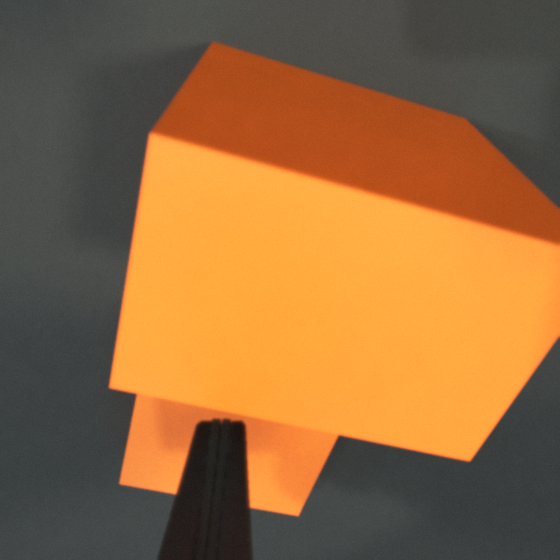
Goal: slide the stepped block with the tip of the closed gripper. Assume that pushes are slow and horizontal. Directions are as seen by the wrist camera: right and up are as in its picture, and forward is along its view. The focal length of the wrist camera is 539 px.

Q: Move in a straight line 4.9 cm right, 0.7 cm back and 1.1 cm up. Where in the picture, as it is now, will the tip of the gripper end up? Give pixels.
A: (500, 380)

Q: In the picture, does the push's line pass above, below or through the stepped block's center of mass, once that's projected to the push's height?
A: Below it

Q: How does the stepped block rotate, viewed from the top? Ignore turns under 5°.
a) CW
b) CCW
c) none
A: b
